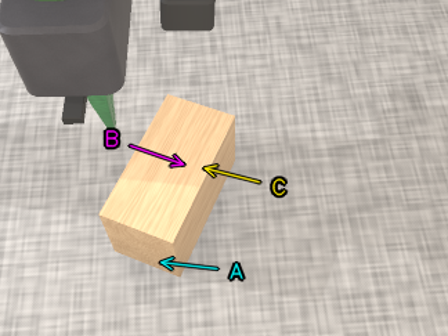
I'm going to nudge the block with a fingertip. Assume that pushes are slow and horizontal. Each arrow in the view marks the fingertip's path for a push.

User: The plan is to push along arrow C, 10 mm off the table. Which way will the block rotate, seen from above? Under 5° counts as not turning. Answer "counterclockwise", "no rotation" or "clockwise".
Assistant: counterclockwise
